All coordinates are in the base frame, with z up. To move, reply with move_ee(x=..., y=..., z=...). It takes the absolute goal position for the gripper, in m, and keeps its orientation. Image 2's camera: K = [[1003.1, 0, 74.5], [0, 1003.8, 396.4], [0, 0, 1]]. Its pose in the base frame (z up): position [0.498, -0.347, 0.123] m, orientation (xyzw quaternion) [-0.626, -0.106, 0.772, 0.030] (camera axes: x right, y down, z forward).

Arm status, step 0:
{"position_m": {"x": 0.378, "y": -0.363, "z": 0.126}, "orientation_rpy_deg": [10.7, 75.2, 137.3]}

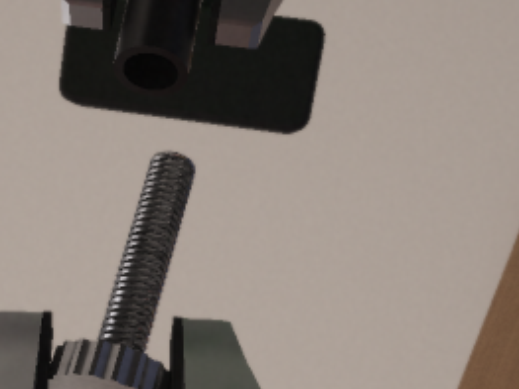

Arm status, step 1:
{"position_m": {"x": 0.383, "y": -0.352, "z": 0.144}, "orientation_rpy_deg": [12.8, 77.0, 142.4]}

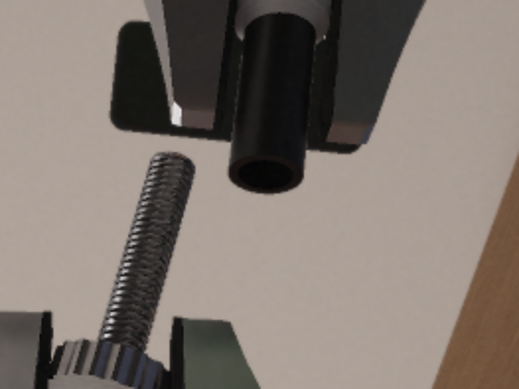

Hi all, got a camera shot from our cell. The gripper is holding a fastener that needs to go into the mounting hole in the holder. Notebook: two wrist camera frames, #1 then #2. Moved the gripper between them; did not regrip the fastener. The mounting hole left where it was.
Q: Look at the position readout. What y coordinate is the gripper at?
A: -0.352 m

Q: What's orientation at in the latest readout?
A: [12.8, 77.0, 142.4]
